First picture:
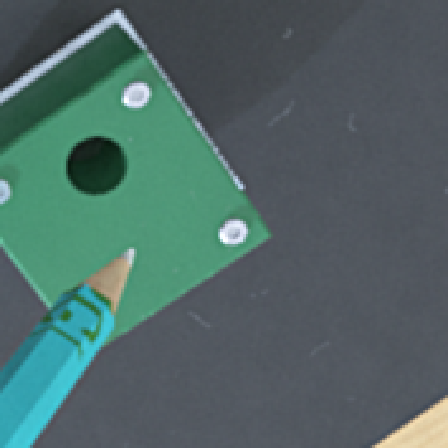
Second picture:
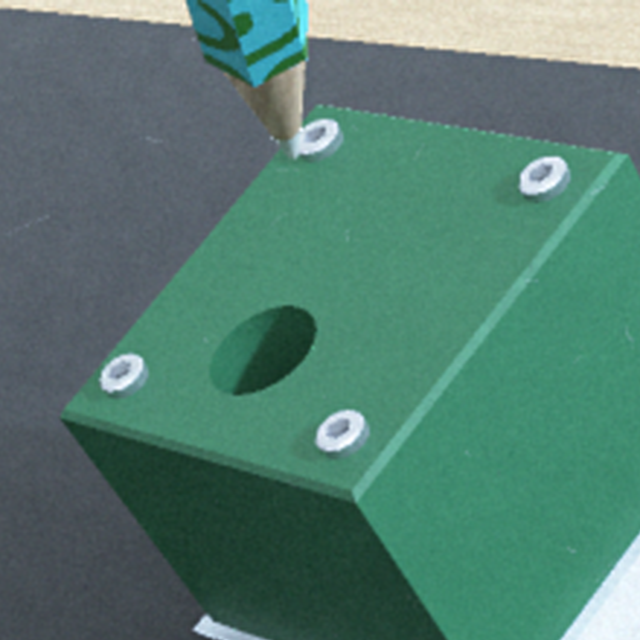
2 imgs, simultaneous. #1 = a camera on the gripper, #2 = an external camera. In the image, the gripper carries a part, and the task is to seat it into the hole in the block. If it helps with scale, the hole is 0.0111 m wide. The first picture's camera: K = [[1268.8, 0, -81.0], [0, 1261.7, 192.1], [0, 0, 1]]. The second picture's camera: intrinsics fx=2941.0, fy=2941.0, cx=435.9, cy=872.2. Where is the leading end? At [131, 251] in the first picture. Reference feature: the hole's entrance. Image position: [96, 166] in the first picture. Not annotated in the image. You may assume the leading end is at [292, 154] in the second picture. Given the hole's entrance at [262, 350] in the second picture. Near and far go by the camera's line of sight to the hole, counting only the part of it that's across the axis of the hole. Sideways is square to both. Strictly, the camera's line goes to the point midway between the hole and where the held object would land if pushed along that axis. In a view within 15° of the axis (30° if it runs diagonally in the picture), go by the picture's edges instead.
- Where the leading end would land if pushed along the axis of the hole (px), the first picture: [119, 226]

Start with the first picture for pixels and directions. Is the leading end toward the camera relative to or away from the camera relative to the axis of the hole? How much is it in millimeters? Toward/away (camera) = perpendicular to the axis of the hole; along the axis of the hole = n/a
Away, 12.2 mm
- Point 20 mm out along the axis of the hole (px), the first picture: [113, 199]
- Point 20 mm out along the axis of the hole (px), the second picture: [156, 190]

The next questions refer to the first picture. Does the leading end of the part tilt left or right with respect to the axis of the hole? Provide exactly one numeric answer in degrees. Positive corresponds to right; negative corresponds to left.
30
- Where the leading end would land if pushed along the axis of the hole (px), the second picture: [359, 262]
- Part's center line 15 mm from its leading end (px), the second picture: [267, 68]
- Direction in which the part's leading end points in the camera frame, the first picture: [0.47, -0.42, 0.77]
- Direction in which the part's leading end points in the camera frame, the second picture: [0.10, 0.25, 0.96]
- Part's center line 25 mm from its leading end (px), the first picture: [77, 324]

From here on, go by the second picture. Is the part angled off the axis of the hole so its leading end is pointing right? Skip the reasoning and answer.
No

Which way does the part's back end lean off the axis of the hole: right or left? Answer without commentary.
Right

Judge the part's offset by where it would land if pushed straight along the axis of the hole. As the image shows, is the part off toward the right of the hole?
Yes

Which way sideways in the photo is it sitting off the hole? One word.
right
